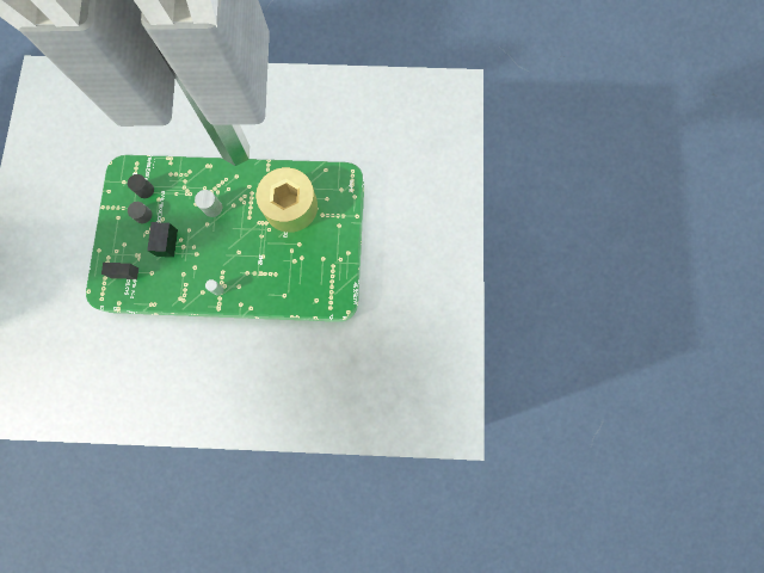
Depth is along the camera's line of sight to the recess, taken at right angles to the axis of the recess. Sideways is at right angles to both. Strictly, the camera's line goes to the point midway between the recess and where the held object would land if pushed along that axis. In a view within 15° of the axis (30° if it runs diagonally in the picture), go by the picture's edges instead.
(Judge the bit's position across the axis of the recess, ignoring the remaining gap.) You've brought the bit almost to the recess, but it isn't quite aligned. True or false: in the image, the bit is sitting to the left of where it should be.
True
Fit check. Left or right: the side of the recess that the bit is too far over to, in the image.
Left
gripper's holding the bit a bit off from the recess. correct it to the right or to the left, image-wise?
to the right
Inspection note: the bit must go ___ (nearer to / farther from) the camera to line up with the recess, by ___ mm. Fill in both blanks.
Nearer to, 4.7 mm
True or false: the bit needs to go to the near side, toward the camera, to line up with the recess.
True
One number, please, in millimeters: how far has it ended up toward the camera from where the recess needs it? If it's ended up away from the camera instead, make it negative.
-4.7 mm
